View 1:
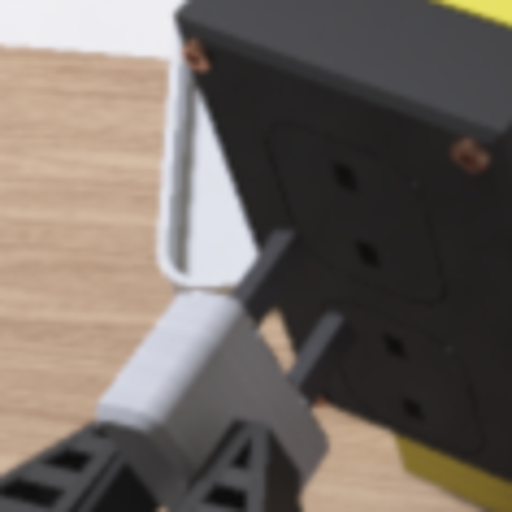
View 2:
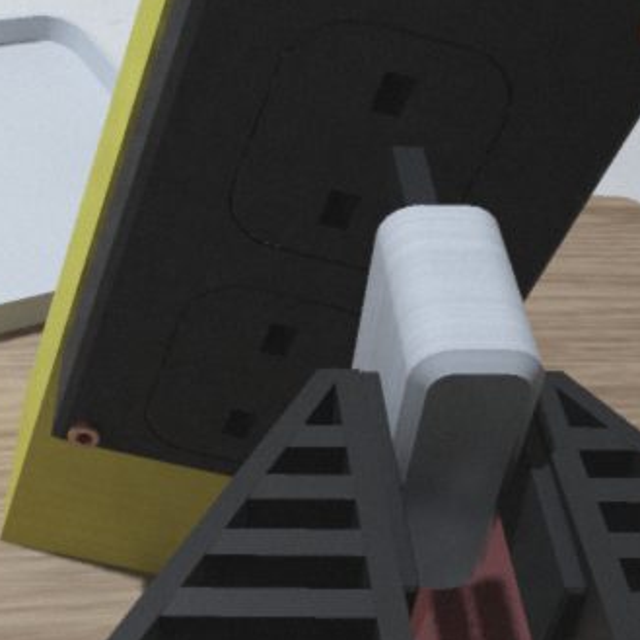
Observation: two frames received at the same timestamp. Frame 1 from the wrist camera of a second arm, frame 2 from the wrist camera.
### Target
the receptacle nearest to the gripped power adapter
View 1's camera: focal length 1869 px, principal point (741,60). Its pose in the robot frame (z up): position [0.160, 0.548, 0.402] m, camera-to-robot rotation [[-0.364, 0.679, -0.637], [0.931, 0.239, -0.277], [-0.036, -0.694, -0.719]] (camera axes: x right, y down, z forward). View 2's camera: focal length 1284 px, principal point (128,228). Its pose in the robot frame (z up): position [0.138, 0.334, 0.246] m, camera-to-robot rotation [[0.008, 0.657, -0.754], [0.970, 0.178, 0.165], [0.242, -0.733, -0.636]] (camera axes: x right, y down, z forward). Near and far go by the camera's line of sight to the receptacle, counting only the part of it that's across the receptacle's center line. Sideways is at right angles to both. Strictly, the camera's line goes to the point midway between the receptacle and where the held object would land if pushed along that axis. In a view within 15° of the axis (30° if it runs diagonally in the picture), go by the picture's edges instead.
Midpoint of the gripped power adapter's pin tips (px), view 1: (319,284)
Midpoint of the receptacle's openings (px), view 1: (356,216)
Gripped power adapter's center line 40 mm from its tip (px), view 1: (191,470)
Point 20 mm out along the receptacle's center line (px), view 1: (292,297)
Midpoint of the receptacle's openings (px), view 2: (365,154)
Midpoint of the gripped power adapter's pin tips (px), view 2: (391,226)
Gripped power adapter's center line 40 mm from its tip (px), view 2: (443,456)
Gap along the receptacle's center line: 15.6 mm
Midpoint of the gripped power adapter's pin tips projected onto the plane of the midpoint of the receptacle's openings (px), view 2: (382,158)
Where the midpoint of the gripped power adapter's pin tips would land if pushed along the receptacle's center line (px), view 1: (368,221)
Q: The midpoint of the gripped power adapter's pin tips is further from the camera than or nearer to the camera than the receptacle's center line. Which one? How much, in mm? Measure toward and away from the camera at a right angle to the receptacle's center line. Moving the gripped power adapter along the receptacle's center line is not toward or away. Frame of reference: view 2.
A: Further, 1.1 mm
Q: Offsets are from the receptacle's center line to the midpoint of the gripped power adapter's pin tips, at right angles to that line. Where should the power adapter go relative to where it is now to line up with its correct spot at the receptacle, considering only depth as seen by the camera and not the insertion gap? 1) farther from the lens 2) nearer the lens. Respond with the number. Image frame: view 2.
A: 2
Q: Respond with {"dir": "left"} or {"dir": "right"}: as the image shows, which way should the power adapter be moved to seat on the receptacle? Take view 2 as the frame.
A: {"dir": "left"}
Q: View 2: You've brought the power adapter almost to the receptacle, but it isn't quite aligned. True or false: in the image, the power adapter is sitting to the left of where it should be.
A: False
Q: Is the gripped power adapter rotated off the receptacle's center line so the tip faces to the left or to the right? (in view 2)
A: Left
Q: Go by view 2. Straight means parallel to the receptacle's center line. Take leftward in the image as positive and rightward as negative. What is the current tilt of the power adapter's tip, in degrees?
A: 3°
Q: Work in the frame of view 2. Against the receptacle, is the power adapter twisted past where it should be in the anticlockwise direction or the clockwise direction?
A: anticlockwise
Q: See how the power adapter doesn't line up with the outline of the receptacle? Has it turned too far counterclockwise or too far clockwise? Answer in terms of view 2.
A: counterclockwise
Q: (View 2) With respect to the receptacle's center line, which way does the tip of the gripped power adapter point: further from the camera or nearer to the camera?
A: Nearer
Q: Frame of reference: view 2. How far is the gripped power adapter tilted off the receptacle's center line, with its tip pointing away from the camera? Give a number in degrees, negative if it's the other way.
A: -2
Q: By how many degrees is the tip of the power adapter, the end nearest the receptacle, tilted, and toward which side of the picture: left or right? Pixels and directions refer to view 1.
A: 4° to the left
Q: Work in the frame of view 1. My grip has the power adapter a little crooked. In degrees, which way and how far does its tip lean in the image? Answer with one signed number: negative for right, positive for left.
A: 4°
